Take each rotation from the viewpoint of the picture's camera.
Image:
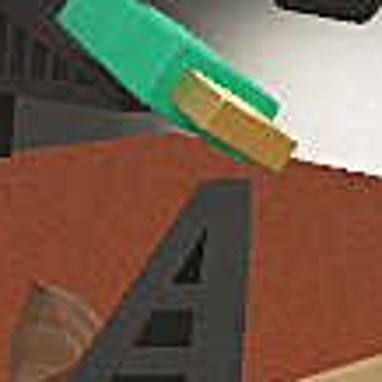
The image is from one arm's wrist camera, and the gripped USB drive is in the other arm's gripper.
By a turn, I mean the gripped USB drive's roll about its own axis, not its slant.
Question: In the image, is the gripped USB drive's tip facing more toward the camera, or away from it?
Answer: toward

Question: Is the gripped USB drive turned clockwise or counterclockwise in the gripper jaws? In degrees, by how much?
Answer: clockwise, 29 deg
